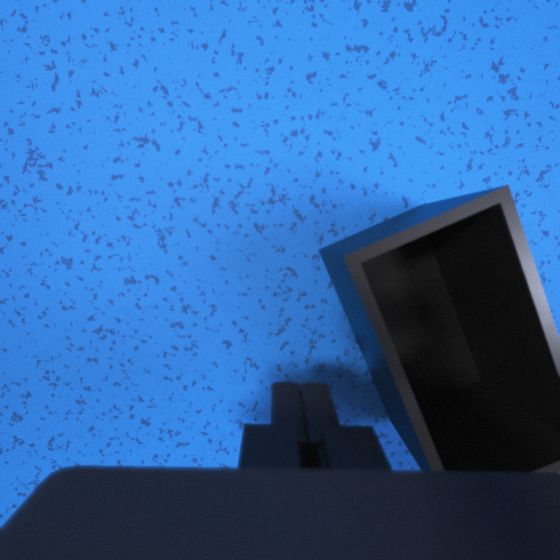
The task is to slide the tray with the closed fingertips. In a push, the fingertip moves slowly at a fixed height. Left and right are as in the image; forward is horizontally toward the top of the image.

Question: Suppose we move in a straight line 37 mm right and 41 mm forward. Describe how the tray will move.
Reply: It slides, and turns clockwise by about 30° (seen from above).

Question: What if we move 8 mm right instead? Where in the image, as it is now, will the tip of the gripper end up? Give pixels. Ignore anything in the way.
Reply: [323, 413]

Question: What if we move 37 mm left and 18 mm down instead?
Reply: [203, 389]

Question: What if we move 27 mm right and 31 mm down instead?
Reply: [353, 375]

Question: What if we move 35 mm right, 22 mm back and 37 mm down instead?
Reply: [367, 414]

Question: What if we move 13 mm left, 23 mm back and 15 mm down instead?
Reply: [263, 449]

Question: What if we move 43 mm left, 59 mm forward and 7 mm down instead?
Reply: [174, 240]

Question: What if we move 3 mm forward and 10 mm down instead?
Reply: [296, 392]
